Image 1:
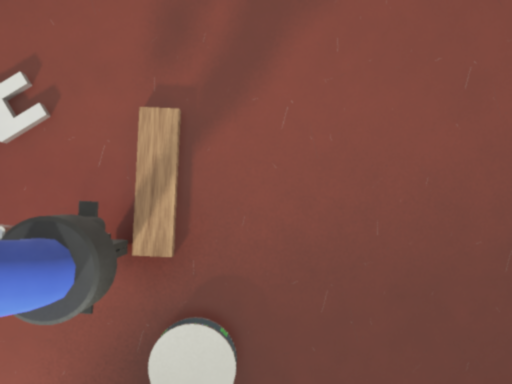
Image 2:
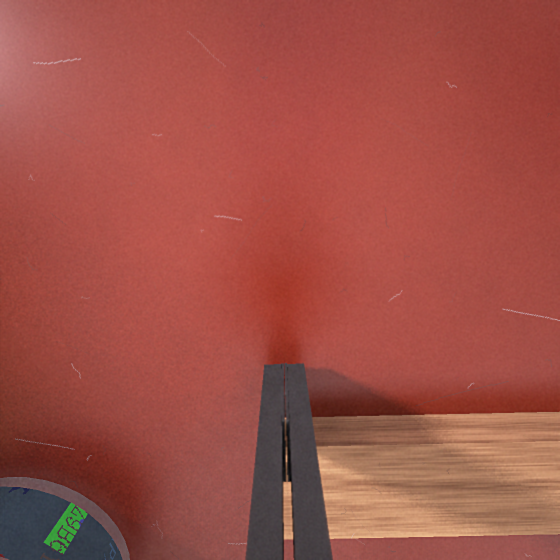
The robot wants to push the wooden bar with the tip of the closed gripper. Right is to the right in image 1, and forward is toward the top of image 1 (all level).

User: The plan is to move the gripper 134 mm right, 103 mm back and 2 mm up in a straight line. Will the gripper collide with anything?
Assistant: Yes.
